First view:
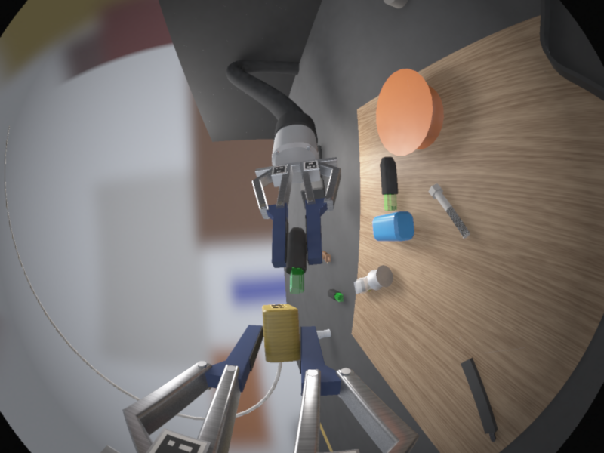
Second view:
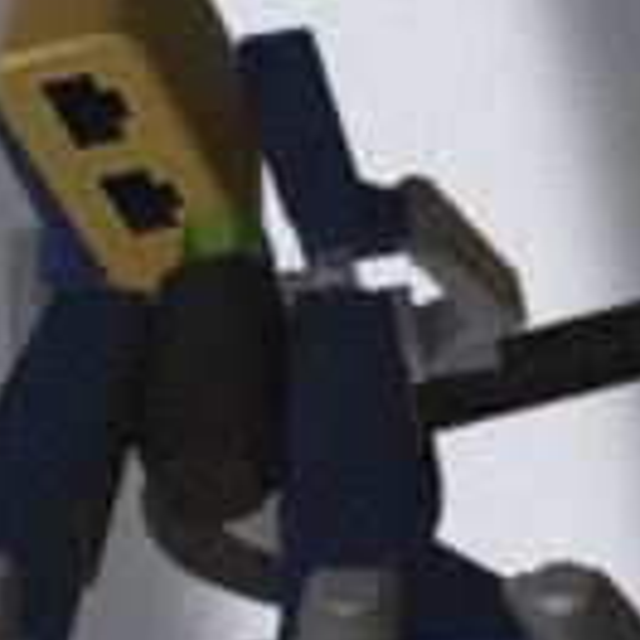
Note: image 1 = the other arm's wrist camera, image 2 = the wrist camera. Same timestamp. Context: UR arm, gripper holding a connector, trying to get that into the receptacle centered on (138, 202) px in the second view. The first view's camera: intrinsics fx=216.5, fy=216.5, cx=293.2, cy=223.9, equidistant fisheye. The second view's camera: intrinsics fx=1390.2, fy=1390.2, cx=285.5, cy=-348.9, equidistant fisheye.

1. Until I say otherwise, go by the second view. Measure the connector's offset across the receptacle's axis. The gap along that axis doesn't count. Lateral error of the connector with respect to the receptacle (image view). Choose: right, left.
Right
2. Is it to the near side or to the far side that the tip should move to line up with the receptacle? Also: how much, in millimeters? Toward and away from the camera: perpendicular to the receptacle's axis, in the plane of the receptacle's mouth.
4 mm to the far side
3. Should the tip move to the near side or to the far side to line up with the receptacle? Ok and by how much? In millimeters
4 mm to the far side
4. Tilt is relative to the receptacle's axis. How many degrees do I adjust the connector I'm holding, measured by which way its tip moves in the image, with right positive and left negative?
-1.5°
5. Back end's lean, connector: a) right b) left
b
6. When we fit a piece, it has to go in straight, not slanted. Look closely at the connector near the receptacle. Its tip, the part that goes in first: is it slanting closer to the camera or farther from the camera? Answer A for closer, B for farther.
B
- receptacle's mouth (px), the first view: (277, 307)
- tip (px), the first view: (295, 291)
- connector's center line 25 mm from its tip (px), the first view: (296, 258)
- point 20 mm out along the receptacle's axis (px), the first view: (276, 277)
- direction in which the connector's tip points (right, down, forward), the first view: [-0.03, 0.80, -0.60]
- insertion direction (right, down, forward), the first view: [0.05, 0.95, -0.29]
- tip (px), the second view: (227, 247)
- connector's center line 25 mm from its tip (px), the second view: (219, 351)
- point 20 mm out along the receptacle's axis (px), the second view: (124, 318)
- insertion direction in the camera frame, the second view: [0.01, -0.40, 0.92]
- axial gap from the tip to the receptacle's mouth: 10 mm
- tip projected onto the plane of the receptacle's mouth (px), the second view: (230, 189)
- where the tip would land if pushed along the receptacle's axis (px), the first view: (296, 306)
